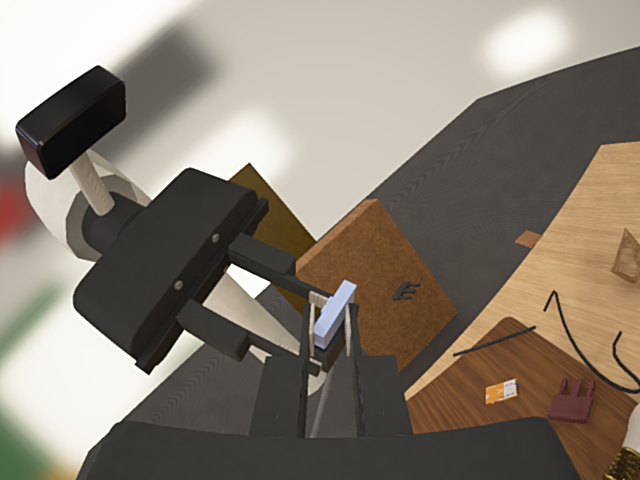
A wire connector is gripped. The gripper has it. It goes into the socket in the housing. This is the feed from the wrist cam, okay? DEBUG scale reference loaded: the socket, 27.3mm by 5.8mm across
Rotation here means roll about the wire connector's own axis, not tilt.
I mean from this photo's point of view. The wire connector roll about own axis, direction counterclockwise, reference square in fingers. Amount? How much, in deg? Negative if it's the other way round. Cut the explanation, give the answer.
-30
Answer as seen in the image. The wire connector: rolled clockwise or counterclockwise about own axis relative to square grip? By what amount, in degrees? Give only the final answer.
30 degrees clockwise
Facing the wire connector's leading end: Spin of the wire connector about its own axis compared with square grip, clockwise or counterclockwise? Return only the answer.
Counterclockwise
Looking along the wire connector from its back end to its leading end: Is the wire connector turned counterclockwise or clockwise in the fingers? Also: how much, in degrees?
30 degrees clockwise
